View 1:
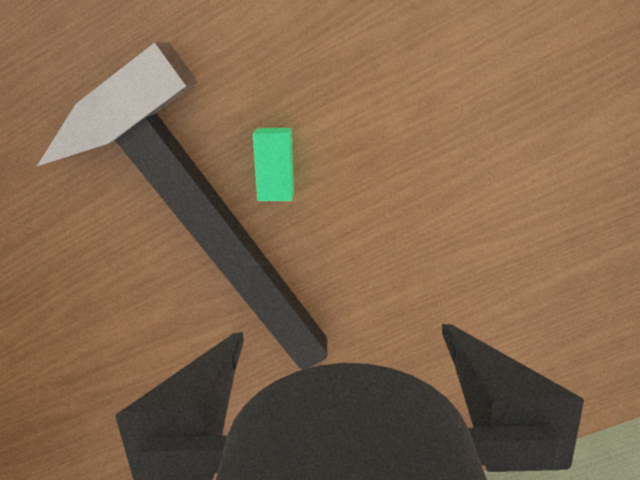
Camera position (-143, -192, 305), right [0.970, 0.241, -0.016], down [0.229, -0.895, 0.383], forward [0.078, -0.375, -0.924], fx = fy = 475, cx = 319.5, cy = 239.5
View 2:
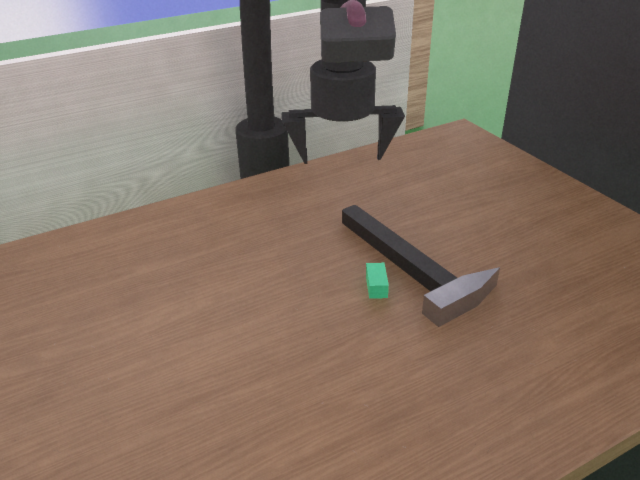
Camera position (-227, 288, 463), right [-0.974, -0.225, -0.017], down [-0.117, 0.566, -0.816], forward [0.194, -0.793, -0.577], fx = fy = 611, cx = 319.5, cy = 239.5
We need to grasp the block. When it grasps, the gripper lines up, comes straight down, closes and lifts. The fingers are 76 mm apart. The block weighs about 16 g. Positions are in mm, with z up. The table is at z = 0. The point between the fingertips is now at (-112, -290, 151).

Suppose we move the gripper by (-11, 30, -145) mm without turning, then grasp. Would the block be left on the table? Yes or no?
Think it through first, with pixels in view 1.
Open fingertips: (272, 165) and (391, 158)
Their height above the table: 6 mm
Way in: a finger hits the block at (269, 173).
Answer: Yes

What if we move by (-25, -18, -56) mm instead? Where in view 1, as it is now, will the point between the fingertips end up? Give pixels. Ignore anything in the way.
(280, 288)

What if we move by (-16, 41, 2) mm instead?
(329, 227)

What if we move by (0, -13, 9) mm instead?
(332, 373)

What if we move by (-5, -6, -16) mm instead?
(325, 320)
